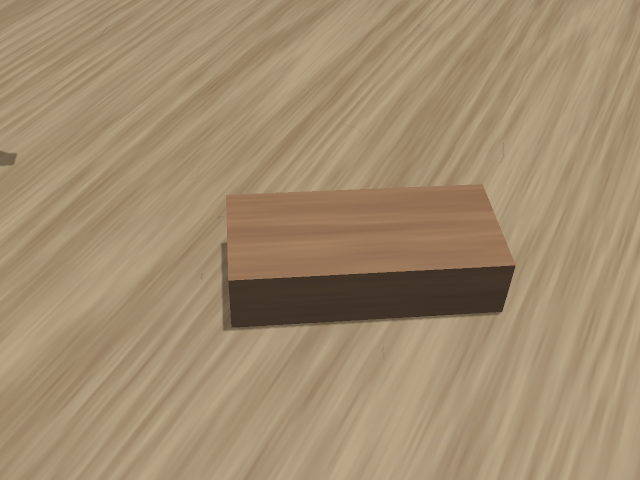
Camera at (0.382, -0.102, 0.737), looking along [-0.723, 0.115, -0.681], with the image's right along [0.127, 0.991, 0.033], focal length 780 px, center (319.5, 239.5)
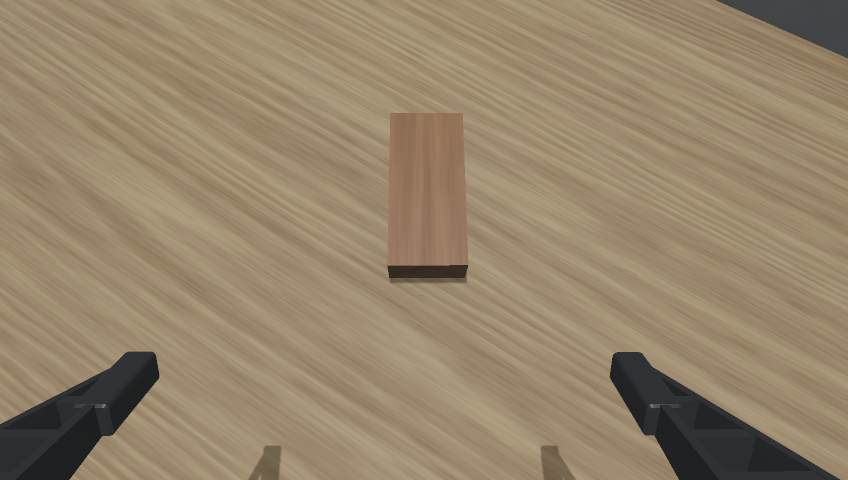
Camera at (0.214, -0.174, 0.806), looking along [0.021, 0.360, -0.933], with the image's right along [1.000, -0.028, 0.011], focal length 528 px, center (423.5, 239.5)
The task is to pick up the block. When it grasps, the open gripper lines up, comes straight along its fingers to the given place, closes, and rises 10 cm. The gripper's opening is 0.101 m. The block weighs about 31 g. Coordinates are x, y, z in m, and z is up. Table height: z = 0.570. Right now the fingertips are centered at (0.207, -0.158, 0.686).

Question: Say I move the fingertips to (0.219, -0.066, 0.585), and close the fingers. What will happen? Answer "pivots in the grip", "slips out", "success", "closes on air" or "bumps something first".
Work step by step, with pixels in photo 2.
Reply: Open fingertips: (313, 194) and (530, 195)
Their height above the table: 0.015 m
Way in: clear.
The fingers overlap it by 0.007 m from their tips.
Width at the pads: 0.035 m
Once gripped, the pads press on it head-on.
Weight: about 31 g
Center of mass: (426, 193)
The pads can hold that.
Answer: success

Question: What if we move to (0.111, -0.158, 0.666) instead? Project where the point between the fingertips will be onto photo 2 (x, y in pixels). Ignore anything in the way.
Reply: (12, 385)

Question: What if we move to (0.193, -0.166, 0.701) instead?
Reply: (305, 402)

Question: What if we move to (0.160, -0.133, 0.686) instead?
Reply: (186, 264)

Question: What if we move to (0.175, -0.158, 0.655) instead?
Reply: (275, 383)
